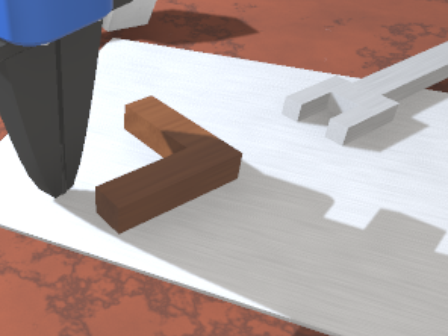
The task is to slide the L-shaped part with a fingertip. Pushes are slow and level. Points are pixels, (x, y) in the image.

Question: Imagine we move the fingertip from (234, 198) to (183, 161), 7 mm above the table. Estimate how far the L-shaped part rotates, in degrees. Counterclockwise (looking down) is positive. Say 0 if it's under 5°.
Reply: 16
